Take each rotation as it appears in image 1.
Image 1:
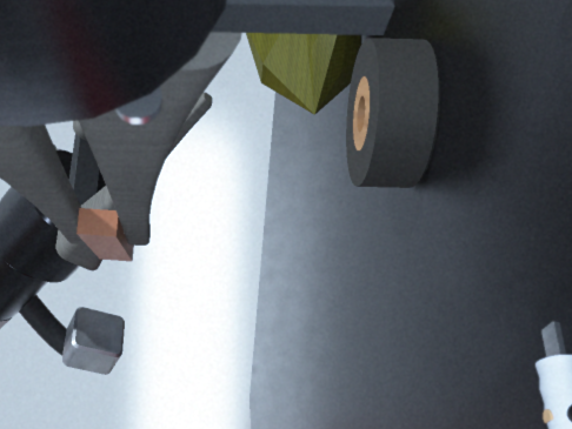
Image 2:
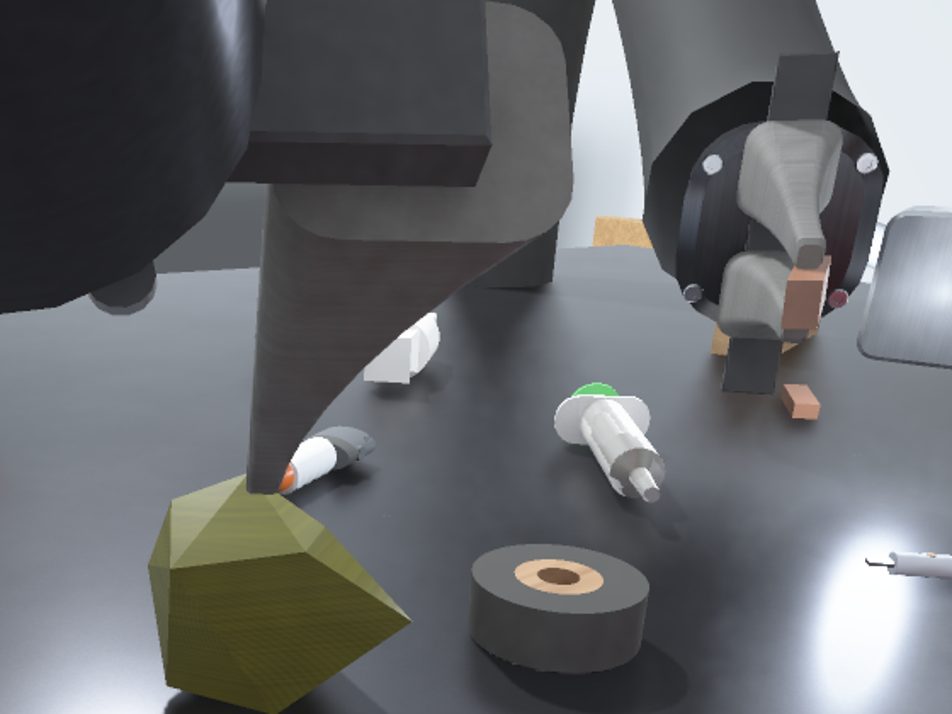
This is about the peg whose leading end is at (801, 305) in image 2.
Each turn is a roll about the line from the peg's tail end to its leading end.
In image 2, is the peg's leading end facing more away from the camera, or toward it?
toward
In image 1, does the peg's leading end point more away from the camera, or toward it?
away
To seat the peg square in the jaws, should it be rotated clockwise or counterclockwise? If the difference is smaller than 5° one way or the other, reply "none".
none
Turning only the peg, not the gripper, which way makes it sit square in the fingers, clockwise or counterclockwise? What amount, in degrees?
counterclockwise, 3°
